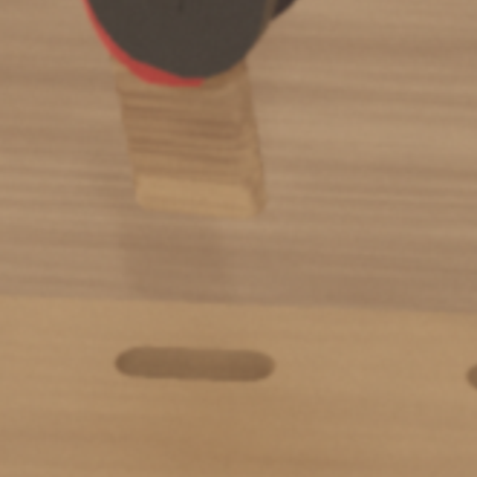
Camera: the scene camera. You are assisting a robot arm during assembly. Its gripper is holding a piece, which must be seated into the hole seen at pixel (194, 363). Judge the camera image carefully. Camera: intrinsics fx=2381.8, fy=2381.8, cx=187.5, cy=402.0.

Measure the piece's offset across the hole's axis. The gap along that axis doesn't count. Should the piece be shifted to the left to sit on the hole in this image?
Yes
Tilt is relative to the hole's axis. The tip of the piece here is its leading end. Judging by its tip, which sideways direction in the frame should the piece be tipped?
Left
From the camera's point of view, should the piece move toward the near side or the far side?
Toward the near side.
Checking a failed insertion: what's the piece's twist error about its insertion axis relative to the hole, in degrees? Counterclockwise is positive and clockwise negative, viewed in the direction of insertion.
-17°
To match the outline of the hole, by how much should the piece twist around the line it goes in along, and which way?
Anticlockwise, 17°.
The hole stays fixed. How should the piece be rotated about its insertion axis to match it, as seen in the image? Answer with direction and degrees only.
counterclockwise 17 degrees
